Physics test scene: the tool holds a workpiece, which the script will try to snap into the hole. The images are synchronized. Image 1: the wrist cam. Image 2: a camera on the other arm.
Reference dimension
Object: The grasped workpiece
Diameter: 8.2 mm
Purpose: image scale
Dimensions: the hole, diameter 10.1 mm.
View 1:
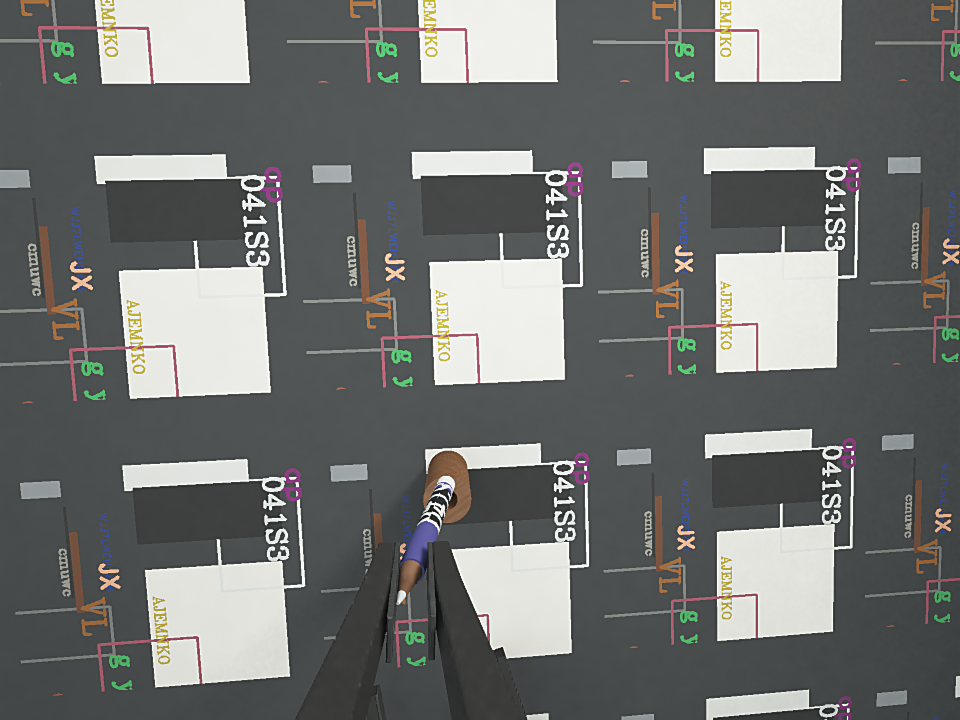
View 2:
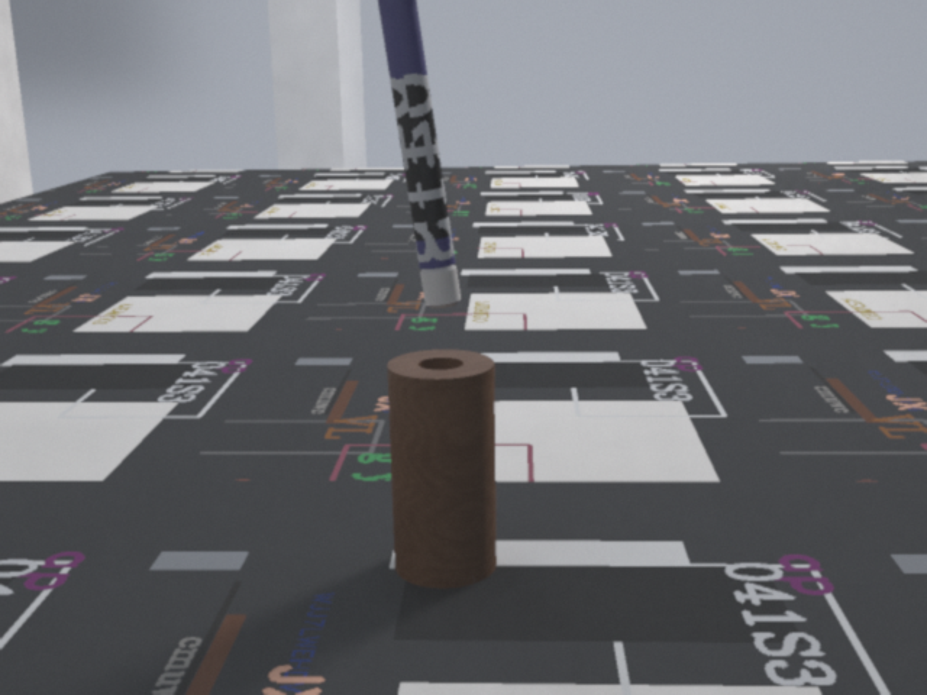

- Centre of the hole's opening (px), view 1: (447, 499)
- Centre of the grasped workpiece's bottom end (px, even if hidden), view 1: (446, 483)
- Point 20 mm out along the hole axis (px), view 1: (447, 516)
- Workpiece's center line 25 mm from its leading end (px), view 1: (438, 504)
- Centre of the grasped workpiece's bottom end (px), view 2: (443, 305)
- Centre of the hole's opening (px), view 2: (440, 363)
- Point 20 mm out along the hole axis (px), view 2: (438, 274)
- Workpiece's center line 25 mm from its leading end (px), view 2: (427, 196)
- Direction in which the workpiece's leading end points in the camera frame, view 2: [0.14, 0.96, 0.26]
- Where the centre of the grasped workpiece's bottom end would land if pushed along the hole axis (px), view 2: (444, 349)
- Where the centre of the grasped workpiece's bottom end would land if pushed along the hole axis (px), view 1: (446, 476)
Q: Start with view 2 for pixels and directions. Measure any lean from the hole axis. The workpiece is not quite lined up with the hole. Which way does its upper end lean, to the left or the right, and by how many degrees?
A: To the left, 7°
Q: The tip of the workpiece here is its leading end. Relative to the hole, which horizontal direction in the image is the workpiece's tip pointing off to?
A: Right
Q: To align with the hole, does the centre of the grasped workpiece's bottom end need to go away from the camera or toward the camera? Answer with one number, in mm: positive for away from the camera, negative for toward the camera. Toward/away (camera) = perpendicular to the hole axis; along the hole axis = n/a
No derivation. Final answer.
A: -11.6
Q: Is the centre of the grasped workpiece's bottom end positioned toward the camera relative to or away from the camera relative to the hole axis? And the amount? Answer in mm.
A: 11.6 mm away
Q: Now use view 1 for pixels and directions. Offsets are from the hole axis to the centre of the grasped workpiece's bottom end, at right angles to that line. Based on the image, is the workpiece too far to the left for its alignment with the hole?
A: Yes
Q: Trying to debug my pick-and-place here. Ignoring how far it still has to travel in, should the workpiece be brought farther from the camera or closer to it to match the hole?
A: Farther
